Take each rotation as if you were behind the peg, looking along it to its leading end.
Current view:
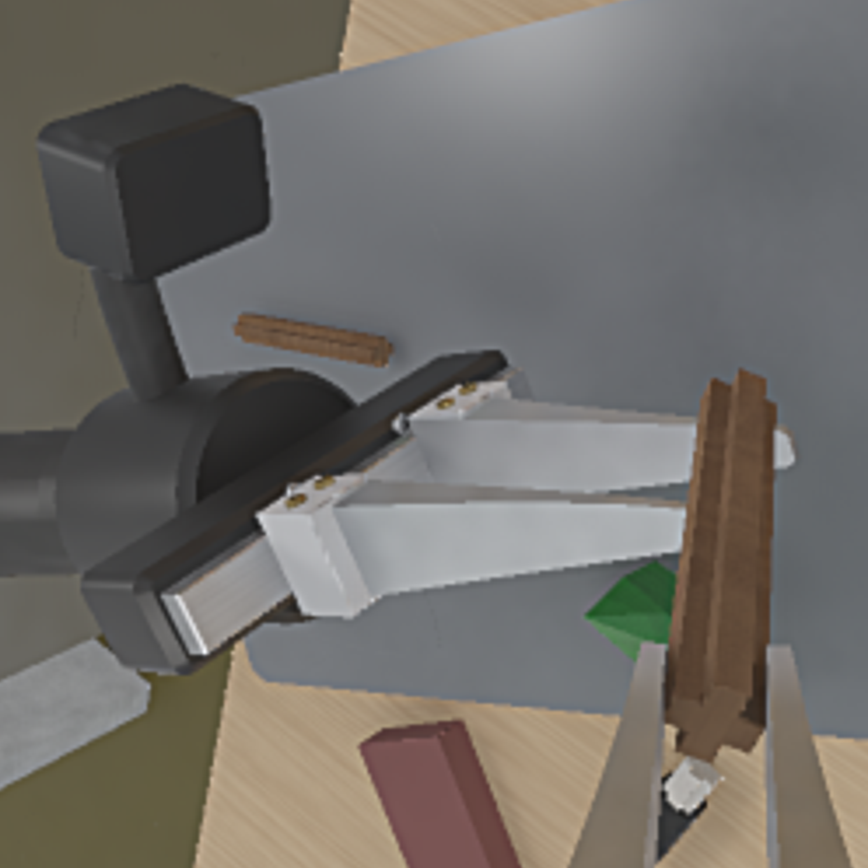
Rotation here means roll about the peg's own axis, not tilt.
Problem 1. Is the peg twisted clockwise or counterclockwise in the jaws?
Clockwise

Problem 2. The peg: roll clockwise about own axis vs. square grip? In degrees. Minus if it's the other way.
23
